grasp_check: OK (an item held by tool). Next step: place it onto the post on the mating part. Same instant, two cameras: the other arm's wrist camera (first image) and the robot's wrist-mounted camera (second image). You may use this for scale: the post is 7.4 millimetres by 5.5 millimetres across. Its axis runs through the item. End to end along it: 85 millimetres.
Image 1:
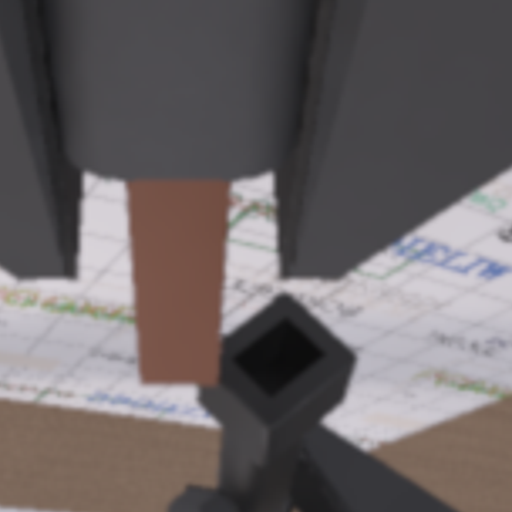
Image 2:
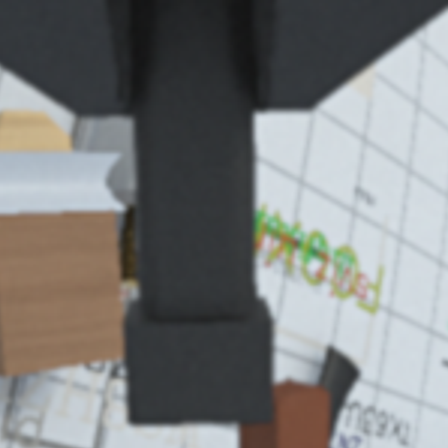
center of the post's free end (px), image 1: (178, 363)
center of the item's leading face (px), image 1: (279, 356)
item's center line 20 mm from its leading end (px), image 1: (262, 443)
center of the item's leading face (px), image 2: (199, 407)
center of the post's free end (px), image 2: (283, 388)
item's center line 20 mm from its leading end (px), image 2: (195, 183)
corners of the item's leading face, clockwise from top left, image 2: (133, 390), (265, 388), (274, 425), (125, 428)
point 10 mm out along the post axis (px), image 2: (282, 286)
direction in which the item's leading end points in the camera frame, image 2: [0.02, 0.97, 0.24]
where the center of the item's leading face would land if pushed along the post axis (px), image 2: (200, 409)
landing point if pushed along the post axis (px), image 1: (279, 355)

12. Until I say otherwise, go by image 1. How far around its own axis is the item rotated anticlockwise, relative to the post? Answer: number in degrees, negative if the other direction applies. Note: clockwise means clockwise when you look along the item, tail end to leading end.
-41

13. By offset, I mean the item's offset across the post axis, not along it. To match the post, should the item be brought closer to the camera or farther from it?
Closer

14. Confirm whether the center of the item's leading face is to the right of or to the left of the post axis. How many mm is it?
9.7 mm right

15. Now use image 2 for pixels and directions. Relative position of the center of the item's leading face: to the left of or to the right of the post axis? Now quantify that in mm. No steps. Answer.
7.8 mm left

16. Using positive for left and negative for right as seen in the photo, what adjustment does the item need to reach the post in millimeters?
-7.8 mm
